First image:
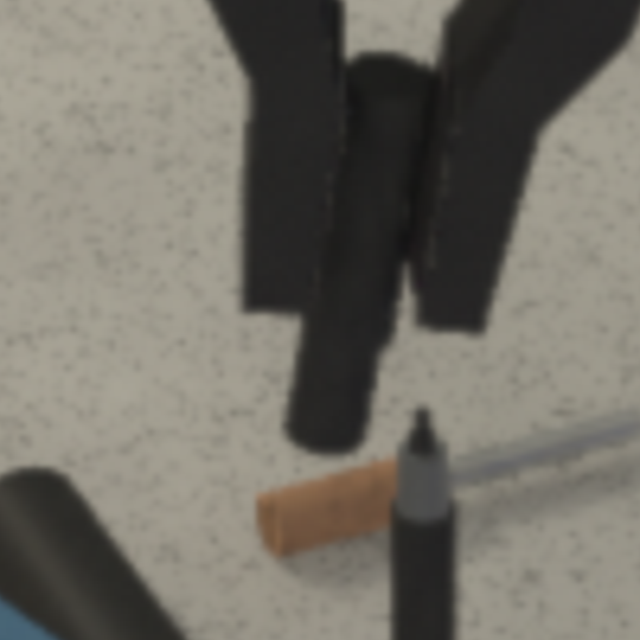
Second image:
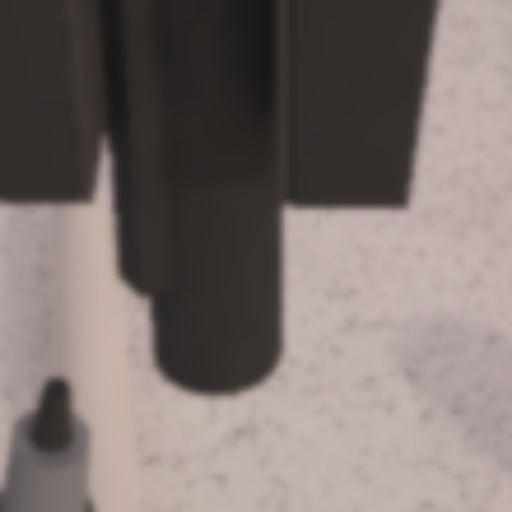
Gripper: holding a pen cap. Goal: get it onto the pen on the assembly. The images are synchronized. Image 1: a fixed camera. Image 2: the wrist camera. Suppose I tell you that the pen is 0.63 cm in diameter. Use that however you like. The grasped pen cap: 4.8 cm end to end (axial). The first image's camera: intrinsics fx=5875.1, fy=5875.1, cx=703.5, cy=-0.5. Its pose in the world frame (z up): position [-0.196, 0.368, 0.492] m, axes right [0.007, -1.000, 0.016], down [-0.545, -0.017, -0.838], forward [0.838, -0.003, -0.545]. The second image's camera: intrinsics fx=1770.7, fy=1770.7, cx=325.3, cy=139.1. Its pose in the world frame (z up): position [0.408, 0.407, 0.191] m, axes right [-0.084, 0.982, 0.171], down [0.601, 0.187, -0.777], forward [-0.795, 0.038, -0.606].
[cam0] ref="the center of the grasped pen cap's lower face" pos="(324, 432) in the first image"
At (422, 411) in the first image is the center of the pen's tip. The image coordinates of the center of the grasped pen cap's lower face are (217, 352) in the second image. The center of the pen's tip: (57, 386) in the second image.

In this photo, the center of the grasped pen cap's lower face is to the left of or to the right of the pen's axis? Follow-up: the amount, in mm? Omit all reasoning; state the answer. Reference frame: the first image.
Left, 11 mm
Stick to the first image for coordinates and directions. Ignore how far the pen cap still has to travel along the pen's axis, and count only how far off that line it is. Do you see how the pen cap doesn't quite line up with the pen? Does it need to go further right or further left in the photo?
It needs to go further right.
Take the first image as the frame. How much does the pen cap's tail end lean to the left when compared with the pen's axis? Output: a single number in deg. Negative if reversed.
-9
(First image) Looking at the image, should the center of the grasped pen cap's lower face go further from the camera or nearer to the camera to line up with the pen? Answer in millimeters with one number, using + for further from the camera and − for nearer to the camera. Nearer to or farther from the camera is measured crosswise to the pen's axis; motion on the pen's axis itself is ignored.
5
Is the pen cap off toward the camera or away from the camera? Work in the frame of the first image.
toward the camera
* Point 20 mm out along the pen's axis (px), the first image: (420, 264)
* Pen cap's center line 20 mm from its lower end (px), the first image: (350, 286)
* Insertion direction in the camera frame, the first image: [-0.02, 0.84, 0.55]
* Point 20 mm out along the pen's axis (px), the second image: (82, 163)
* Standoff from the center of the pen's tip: 1 mm
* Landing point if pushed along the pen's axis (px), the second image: (216, 360)
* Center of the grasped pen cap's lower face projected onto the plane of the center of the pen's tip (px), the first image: (324, 438)
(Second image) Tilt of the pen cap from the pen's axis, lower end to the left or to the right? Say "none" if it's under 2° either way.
Right
